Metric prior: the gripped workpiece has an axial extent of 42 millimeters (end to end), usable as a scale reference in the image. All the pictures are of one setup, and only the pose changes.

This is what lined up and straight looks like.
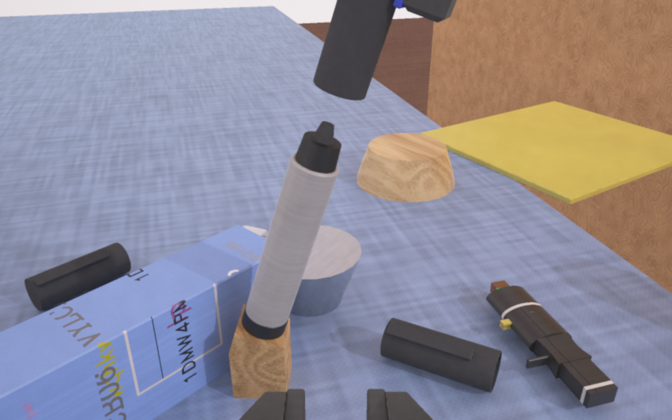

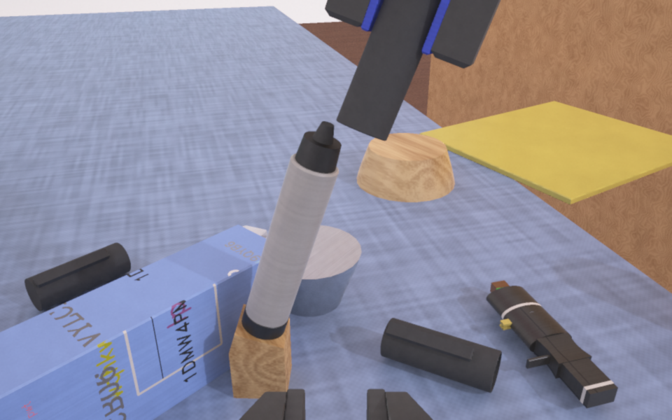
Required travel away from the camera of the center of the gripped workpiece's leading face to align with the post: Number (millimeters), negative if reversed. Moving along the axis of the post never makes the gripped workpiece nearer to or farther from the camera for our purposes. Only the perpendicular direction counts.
3.3

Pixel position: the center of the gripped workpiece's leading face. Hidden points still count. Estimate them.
[361, 130]

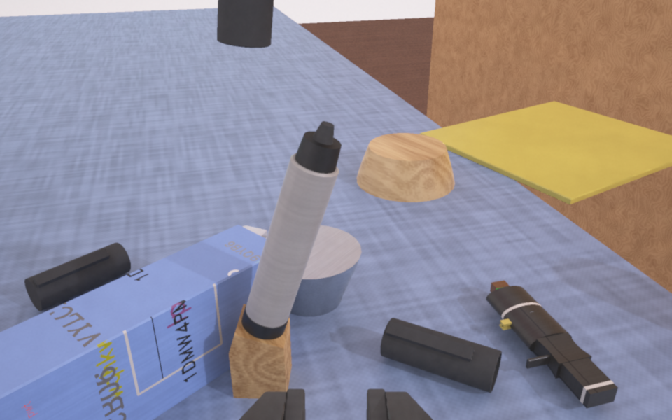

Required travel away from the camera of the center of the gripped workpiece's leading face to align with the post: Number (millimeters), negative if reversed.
-10.5

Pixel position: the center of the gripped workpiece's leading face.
[244, 42]

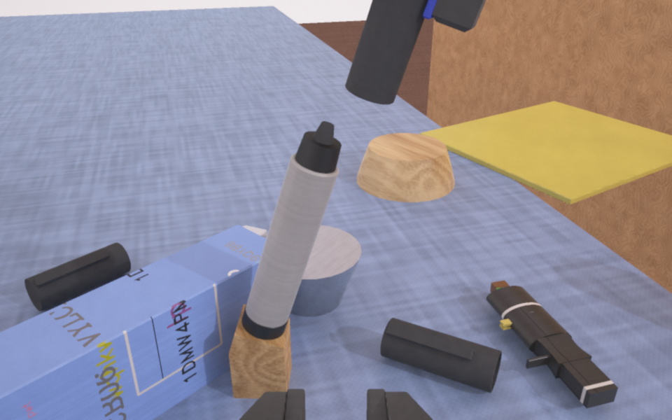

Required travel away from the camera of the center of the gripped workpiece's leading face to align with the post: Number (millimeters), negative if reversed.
-10.6

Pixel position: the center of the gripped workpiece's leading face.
[369, 94]
